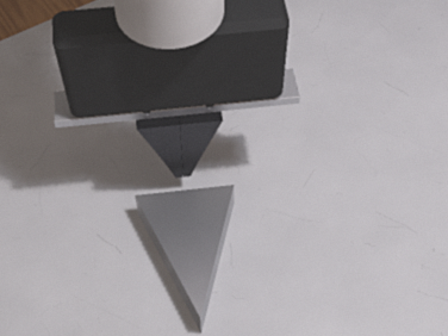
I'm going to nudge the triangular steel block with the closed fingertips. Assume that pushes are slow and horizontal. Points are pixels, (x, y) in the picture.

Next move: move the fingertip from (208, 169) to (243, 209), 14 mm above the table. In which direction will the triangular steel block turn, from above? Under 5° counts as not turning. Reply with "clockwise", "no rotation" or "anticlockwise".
clockwise
